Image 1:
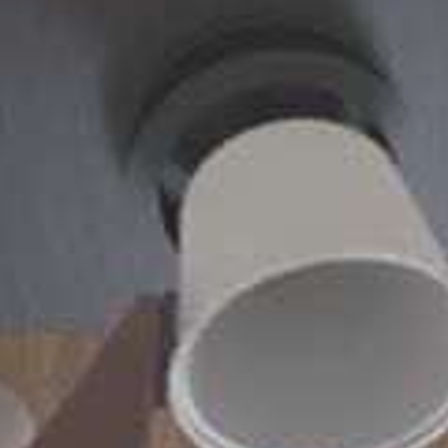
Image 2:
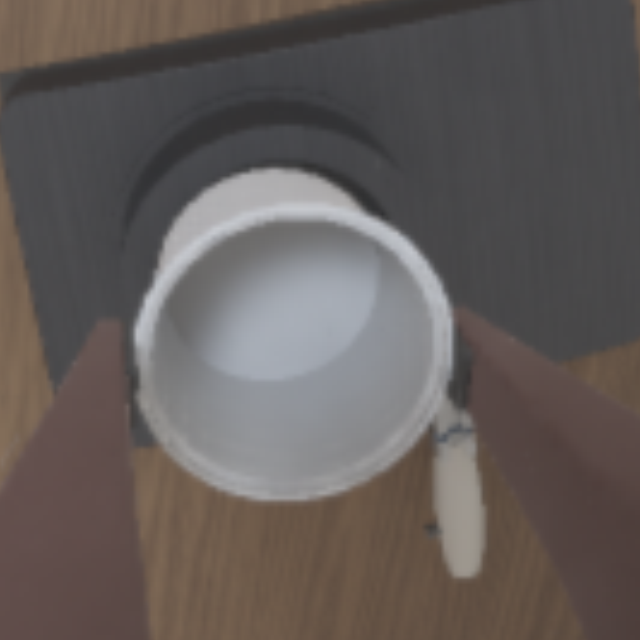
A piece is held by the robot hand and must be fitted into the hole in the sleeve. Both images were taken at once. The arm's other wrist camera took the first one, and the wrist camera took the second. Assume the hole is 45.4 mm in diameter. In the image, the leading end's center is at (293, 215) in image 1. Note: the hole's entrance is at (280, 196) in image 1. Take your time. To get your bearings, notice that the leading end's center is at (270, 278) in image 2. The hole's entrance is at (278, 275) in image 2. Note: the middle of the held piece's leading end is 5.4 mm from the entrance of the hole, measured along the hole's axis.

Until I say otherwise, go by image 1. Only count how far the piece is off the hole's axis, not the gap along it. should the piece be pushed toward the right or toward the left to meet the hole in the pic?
toward the left

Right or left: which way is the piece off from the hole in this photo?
It's off to the right.

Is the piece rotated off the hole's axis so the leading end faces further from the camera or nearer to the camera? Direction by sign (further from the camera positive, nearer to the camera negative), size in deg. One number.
-8

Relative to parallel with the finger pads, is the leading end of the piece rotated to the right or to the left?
Left

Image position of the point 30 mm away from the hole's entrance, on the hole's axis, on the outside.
(300, 271)

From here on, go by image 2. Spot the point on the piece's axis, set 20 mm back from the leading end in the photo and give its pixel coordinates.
(280, 310)

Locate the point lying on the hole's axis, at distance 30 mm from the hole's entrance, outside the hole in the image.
(296, 345)

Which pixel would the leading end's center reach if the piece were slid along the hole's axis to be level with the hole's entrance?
(268, 267)

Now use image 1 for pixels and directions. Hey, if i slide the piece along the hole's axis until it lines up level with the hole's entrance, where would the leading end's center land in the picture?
(290, 203)
